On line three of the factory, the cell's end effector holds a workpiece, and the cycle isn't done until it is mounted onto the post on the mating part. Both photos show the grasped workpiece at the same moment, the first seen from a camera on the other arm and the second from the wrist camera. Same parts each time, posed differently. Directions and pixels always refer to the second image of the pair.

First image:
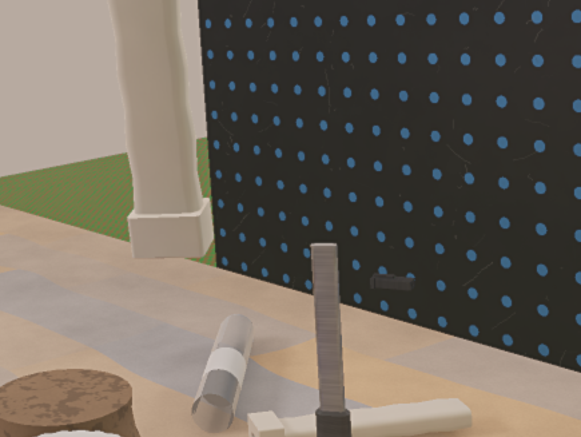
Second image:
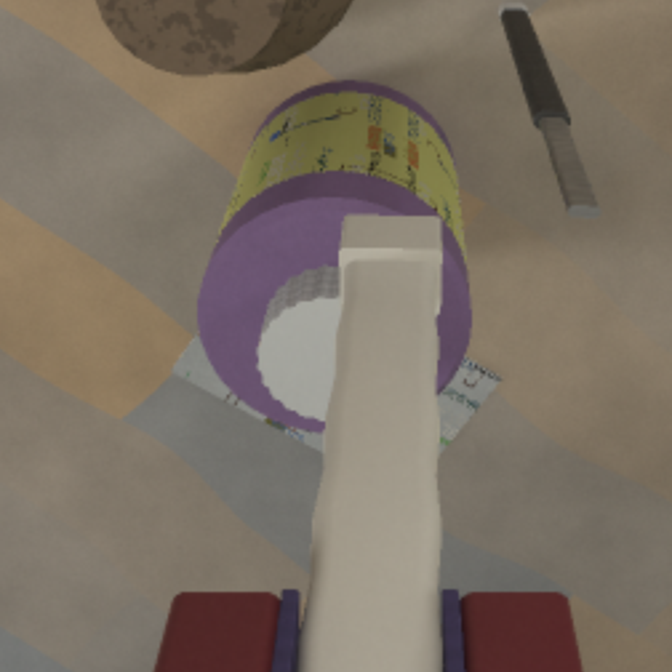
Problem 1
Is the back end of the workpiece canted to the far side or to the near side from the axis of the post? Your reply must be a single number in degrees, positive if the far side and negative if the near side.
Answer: 5
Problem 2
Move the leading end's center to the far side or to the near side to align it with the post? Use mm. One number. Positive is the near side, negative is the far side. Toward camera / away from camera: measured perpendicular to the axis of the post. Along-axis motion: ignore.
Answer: 0.7
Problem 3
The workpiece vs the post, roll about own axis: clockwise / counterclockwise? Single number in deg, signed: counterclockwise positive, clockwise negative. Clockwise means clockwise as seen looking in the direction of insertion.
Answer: 2
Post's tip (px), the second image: (584, 211)
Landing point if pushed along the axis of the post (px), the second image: (392, 243)

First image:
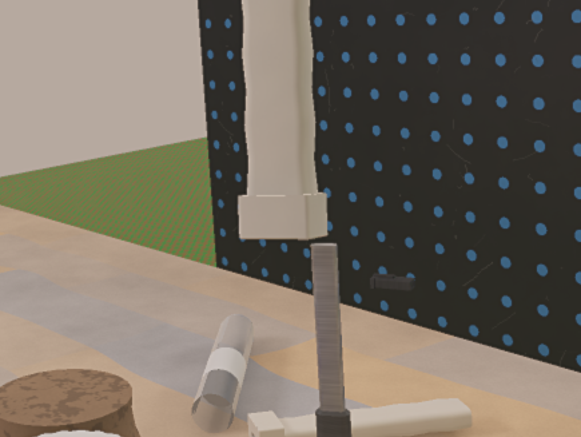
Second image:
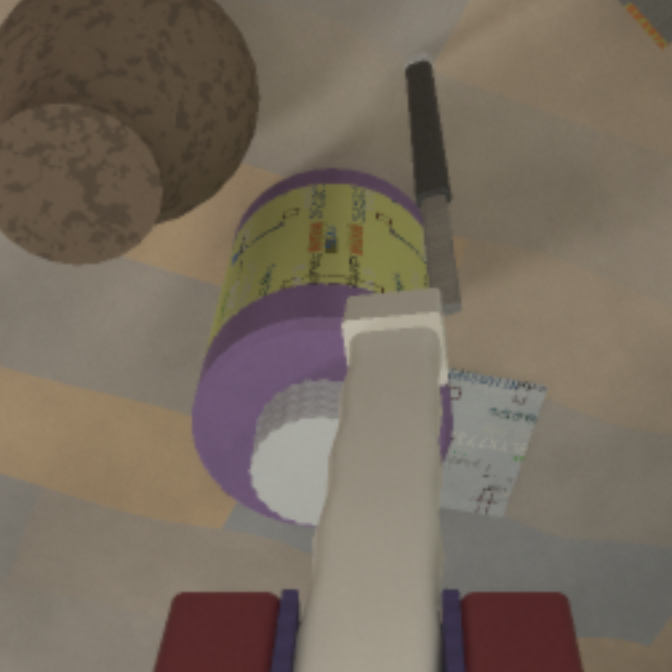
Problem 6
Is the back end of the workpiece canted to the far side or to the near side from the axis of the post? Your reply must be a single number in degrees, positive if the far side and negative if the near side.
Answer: -10
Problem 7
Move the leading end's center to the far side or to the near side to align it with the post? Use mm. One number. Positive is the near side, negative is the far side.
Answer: 1.3
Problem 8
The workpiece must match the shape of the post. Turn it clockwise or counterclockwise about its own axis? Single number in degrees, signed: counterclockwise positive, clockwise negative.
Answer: 11
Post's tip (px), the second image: (446, 310)
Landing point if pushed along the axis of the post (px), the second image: (397, 320)

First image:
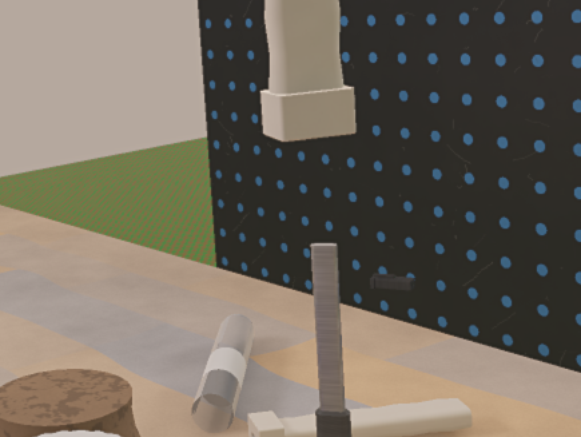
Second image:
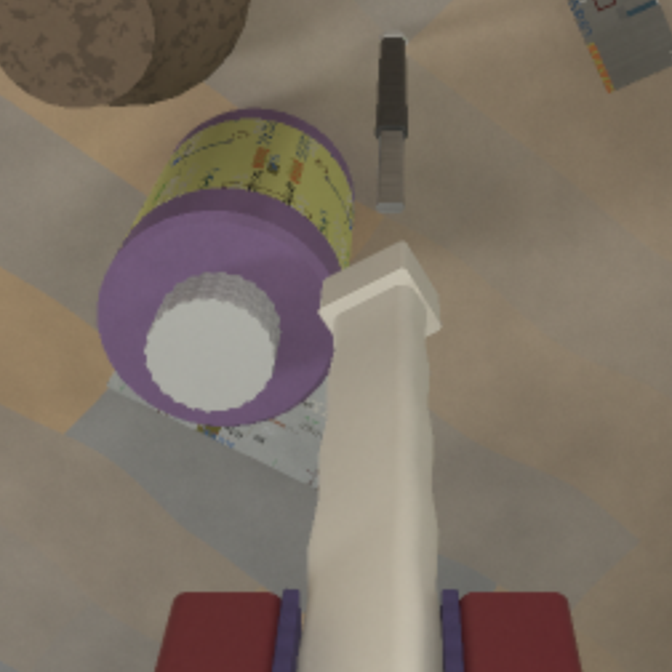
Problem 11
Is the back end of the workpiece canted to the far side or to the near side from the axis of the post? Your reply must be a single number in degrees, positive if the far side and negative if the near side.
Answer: 0
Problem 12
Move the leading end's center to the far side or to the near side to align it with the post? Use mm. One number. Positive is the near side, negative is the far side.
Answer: 2.9
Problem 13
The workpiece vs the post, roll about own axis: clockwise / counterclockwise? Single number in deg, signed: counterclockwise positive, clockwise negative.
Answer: 29
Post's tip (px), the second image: (390, 207)
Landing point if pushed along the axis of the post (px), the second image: (383, 221)

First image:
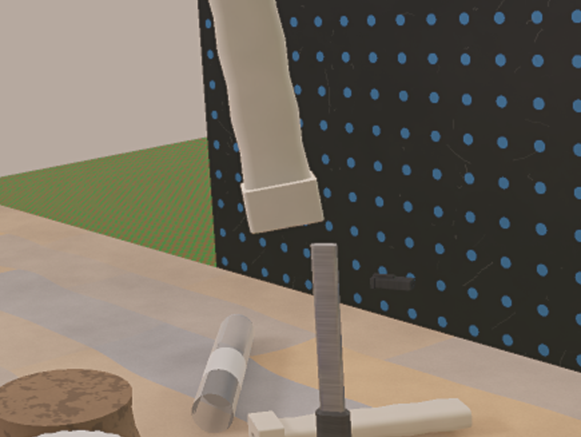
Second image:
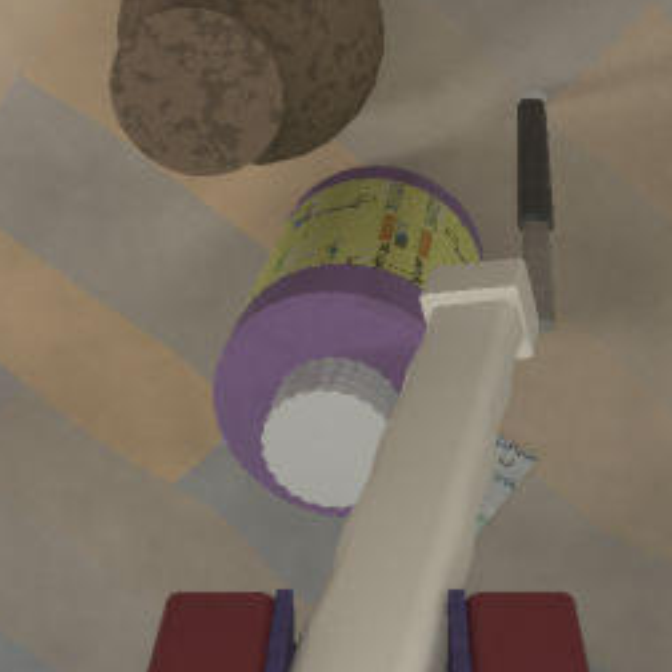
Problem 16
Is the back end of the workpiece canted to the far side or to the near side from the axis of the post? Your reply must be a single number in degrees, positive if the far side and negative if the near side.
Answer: 0
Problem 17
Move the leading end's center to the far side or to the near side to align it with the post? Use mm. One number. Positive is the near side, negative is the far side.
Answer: -7.1
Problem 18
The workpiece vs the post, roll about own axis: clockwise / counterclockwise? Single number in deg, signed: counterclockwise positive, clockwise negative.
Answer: 14
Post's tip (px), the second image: (539, 325)
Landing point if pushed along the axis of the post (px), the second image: (486, 285)

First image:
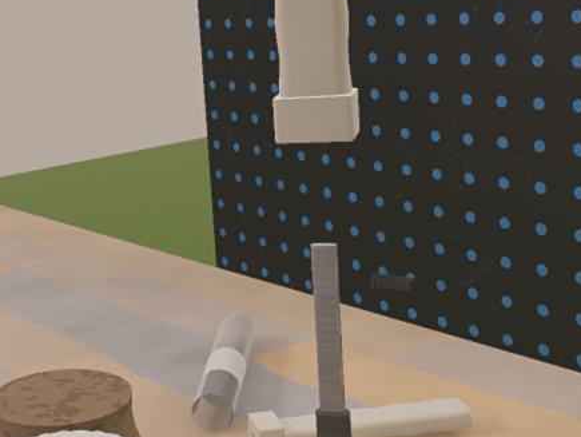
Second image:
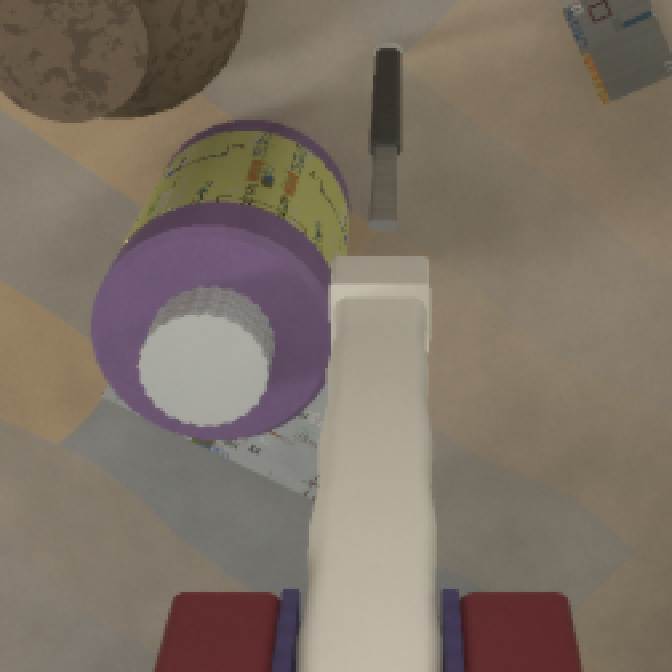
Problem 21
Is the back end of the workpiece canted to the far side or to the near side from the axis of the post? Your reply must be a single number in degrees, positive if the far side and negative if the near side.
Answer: 0
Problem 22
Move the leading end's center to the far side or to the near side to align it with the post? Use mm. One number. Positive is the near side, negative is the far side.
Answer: 0.0
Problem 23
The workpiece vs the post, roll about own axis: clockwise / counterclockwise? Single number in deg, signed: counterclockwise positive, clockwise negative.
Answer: 0
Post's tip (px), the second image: (382, 225)
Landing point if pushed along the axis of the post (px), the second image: (382, 225)
